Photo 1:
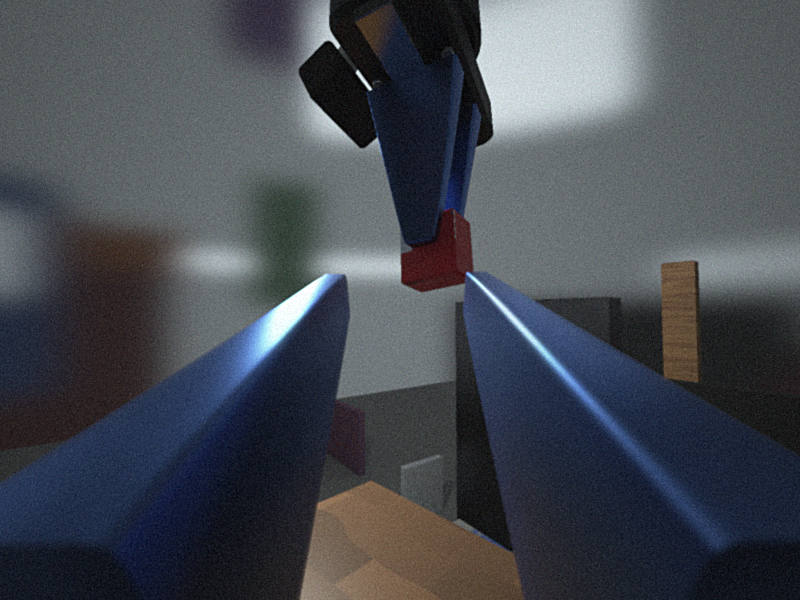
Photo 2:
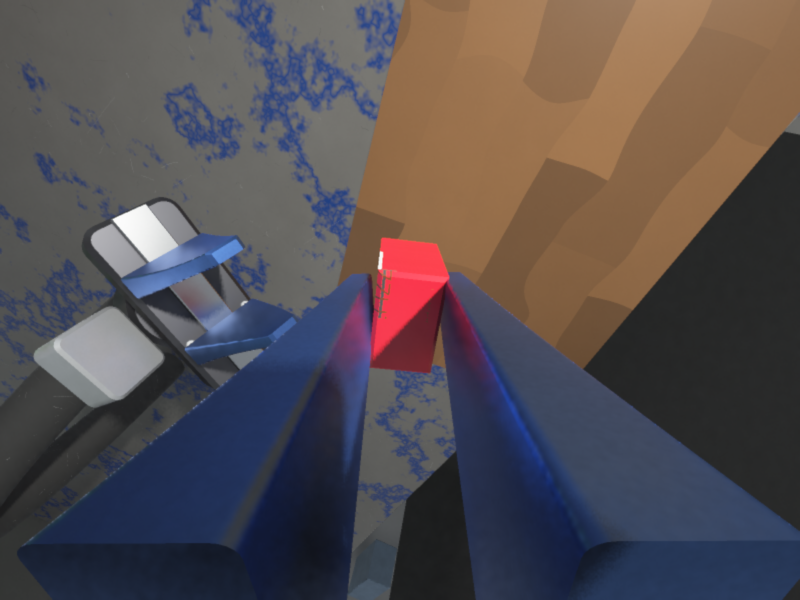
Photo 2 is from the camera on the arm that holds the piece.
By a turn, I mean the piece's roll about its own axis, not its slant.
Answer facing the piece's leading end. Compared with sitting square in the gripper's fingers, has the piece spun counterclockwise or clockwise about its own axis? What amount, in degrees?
8 degrees counterclockwise

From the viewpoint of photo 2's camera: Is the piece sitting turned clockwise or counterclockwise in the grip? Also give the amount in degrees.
8 degrees clockwise
